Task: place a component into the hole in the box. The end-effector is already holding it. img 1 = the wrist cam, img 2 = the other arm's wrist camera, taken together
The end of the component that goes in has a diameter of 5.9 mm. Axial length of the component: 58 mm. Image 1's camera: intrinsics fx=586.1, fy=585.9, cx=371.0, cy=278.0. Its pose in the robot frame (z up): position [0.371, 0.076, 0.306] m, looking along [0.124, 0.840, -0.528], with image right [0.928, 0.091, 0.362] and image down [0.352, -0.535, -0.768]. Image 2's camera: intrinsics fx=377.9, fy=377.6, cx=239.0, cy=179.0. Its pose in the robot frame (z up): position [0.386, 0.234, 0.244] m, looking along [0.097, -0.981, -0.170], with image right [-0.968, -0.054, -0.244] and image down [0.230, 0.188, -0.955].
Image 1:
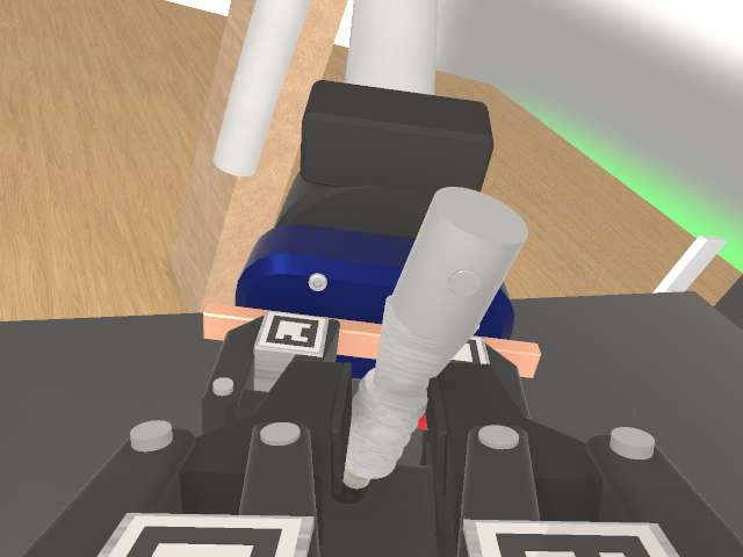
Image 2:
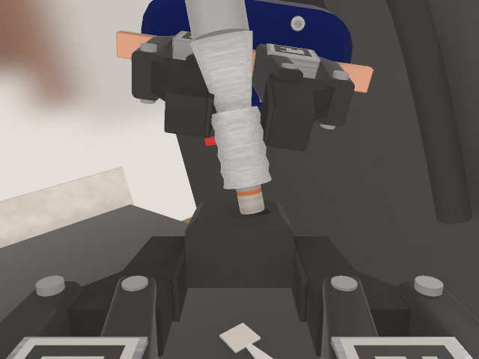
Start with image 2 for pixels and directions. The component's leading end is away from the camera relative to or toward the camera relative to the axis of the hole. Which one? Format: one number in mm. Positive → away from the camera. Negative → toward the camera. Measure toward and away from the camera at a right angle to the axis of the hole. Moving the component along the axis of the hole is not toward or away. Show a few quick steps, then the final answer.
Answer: Image 2: tip at (252, 210), hole at (256, 211)
Image 1: tip at (354, 475), hole at (347, 486)
Let g be the gap along the axis, d the offset away from image 2's camera, and s the offset to the right in image 2
s ≈ -1.0 mm
In image 2 it looks 0.1 mm out along the axis: 0.97 g + 0.23 d = 0.1
In image 1 it looks 2.1 mm out along the axis: 0.57 g - 0.82 d - 0.02 s = 2.1
Solving: g = 0.6 mm, d = -2.1 mm
Final answer: -2.1
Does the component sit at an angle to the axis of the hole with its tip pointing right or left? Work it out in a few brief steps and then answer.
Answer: Tip at (252, 210)
30 mm back along its center line: (229, 84)
If it were straight, that would be at (253, 82)
The difference has a component of 23.5 px left
At about 4.39 px/mm, that's 23.5 / 4.39 = 5.4 mm
Its rear end leans asin(5.4 / 30) = 10° that way, so its tip points right
Final answer: right
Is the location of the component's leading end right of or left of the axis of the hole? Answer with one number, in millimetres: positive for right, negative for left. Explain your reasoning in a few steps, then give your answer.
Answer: Tip at (252, 210), hole at (256, 211)
Gap along the axis ≈ 0.6 mm
Pushed straight in, it lands at (252, 213)
Its miss has a component of 4.1 px left
Scale that way ≈ 4.13 px/mm
Offset = 4.1 / 4.13 = 1.0 mm
Final answer: -1.0
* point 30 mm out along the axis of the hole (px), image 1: (367, 366)
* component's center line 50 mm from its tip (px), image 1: (458, 260)
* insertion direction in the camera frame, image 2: [0.00, 0.99, 0.15]
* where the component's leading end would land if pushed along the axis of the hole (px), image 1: (354, 477)
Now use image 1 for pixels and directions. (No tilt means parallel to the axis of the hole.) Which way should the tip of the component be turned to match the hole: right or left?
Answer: Right
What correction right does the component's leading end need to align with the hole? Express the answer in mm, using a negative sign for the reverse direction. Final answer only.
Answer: -0.9
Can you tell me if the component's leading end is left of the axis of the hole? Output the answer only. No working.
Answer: no
